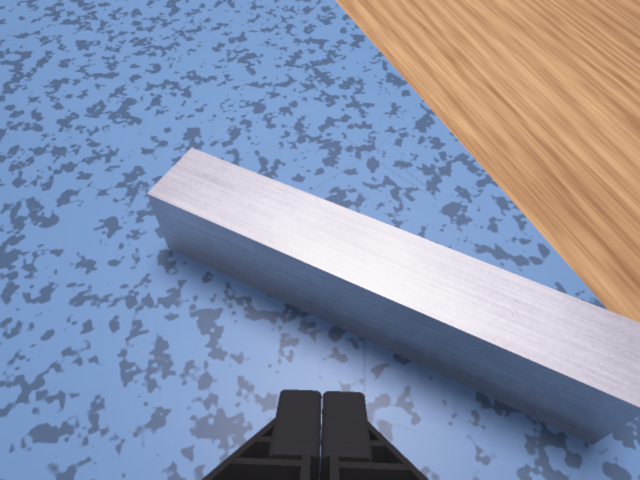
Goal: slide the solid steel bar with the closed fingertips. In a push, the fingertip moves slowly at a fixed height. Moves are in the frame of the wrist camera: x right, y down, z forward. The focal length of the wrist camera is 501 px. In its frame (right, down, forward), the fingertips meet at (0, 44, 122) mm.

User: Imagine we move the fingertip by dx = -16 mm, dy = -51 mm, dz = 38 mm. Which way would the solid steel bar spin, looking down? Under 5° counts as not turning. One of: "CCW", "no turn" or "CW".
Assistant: CW

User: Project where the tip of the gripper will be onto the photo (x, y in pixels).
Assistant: (270, 220)
